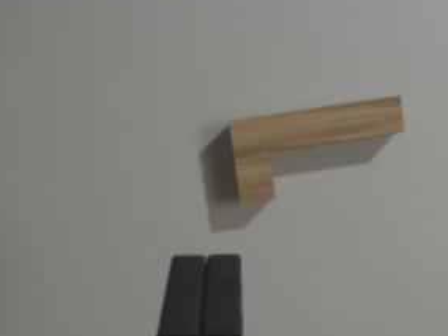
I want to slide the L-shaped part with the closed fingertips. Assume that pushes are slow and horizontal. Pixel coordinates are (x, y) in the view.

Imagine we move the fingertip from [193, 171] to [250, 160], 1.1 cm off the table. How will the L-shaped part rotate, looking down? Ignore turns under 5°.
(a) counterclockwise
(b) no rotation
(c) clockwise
b
